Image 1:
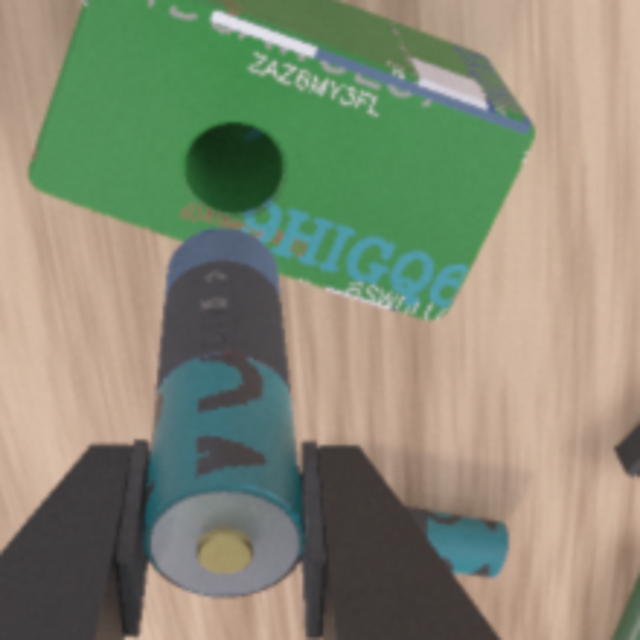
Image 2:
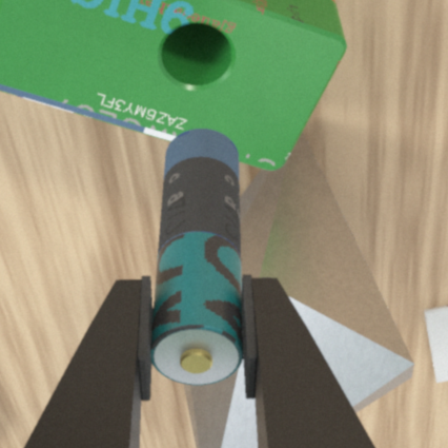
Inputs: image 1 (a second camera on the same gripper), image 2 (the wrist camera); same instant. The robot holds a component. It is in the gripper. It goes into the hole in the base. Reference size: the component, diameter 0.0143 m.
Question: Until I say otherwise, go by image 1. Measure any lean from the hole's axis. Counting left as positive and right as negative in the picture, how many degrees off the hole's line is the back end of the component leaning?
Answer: -2°
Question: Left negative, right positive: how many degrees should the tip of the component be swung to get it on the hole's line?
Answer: 2°
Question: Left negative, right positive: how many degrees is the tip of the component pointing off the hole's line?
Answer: -2°
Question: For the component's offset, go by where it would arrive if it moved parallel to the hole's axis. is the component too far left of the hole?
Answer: yes
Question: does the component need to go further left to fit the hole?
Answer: no
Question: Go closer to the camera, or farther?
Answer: Farther.
